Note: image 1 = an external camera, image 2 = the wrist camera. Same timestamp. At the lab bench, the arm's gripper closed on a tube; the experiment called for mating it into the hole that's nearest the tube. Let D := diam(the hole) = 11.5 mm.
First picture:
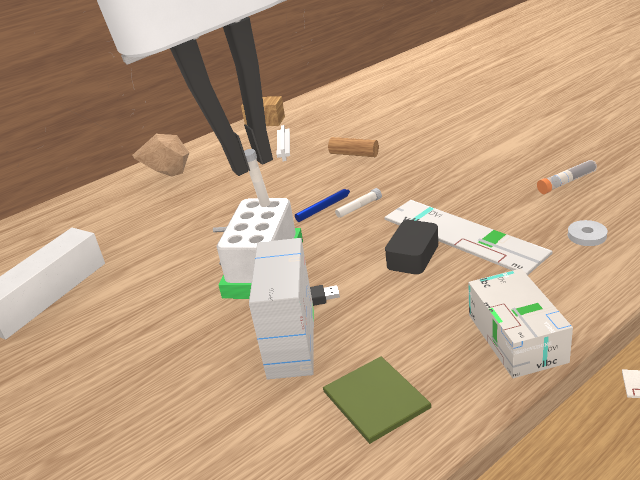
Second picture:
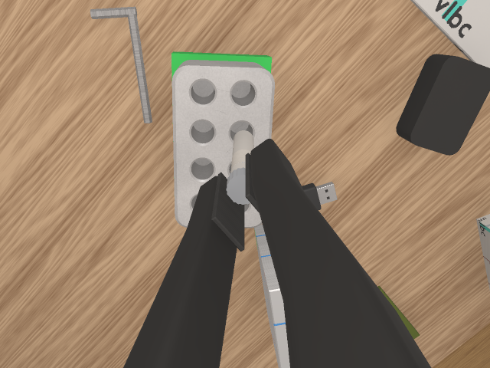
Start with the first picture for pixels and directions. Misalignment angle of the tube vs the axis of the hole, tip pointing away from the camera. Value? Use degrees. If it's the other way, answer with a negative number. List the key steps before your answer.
If it were straight, the tube would be seen about 61° from end-on
It's seen about 59° from end-on
Its back end leans 61 - 59 = 2° towards the camera, so its tip points away from the camera
Answer: 2
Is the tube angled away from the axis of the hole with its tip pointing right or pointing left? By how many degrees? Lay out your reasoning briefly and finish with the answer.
Tip at [265, 204]
50 mm back along its center line: [249, 156]
If it were straight, that would be at [255, 153]
The difference has a component of 6.0 px left
At about 1.18 px/mm, that's 6.0 / 1.18 = 5.1 mm
Its back end leans asin(5.1 / 50) = 6° that way, so its tip points right
Answer: 6 degrees right
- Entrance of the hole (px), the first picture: [267, 215]
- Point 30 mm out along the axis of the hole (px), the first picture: [261, 185]
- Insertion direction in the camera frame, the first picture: [0.13, 0.83, 0.54]
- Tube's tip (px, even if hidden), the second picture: [243, 139]
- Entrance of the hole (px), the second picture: [241, 133]
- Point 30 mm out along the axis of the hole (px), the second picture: [247, 151]
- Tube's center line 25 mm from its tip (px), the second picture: [243, 159]
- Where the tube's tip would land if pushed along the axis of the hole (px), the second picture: [241, 133]
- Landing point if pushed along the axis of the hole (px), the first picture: [267, 214]
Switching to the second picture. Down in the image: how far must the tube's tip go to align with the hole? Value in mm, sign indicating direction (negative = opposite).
0.0
